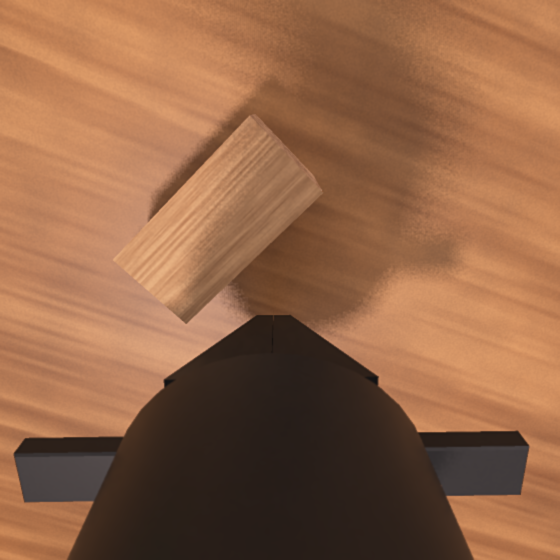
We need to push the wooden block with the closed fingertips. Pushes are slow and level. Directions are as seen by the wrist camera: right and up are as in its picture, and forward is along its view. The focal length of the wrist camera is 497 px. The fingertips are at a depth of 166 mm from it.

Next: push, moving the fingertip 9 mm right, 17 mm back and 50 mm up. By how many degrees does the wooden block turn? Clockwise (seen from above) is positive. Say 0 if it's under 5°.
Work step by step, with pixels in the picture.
The push goes from (273, 331) to (303, 170).
In the picture, it goes mostly up.
The center of mass is at (222, 213). Projected to the push's height, it's at (224, 209).
The push's line passes right of the center of mass.
Pushing up, right of the center of mass, turns it counterclockwise.
Answer: -27

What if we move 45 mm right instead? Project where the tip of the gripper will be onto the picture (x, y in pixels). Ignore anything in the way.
(409, 331)
